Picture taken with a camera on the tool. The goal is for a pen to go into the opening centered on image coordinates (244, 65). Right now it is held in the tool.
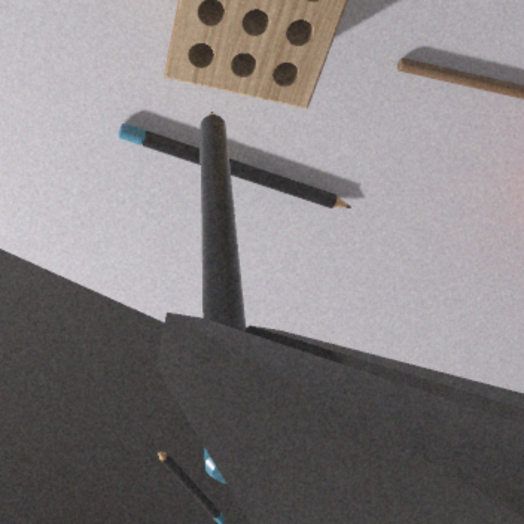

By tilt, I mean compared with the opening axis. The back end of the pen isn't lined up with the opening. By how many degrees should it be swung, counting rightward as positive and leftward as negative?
-3°
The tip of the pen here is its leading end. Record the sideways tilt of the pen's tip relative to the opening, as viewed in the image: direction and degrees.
Left, 3°
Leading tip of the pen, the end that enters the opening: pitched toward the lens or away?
Away
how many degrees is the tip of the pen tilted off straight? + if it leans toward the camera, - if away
-4°
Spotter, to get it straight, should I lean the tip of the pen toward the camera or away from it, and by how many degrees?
Toward the camera, 4°
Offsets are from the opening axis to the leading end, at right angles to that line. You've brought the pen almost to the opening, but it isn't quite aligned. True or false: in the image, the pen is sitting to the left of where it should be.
True
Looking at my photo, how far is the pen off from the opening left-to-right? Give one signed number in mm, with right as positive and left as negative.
-10.1 mm
